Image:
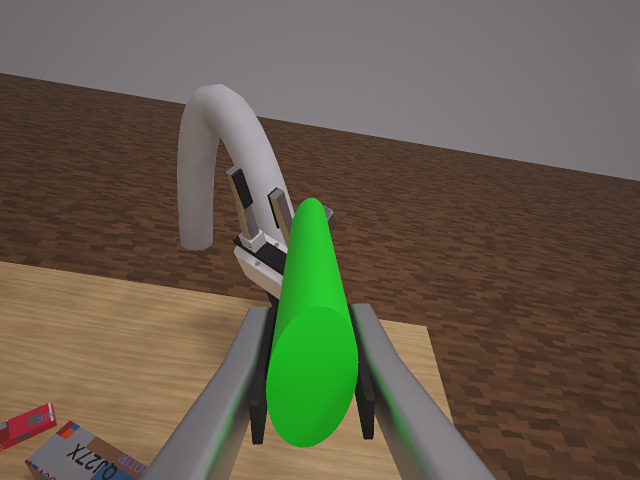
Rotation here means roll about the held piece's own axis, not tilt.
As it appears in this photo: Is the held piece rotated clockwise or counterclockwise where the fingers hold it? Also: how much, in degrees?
9 degrees clockwise

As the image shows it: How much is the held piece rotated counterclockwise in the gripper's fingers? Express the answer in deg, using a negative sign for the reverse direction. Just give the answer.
-9

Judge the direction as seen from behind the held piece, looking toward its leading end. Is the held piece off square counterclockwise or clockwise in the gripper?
Clockwise

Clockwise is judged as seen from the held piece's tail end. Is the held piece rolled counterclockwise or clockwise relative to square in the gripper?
Clockwise
